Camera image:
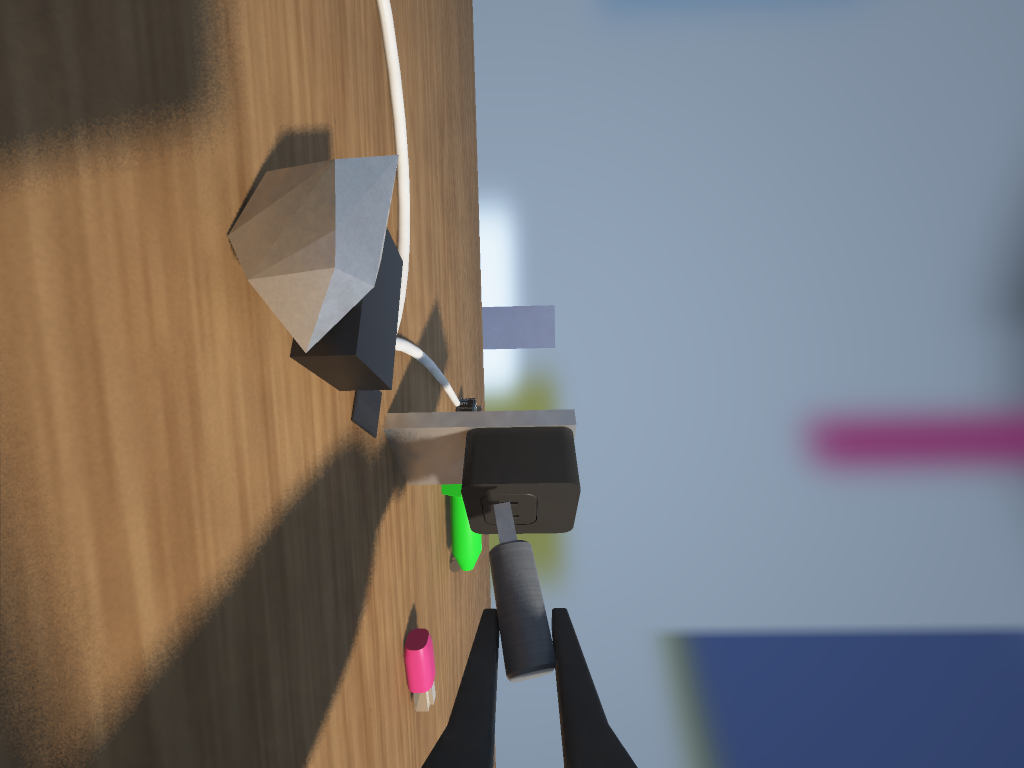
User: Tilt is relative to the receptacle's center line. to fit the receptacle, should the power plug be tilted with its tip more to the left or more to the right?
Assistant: right

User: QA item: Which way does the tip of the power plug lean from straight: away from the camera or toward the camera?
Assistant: The tip leans 2° toward the camera.

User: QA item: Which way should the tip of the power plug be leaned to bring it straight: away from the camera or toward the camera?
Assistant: The tip should be leaned 2° away from the camera.

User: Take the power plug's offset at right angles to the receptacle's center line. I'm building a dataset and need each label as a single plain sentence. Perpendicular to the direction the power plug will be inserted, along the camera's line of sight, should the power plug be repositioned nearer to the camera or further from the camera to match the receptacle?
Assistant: It should be repositioned further from the camera.

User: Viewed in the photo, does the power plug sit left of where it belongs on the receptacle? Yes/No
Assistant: Yes

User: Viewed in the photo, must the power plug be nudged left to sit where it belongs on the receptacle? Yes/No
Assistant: No

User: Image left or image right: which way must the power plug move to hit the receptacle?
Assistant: Image right
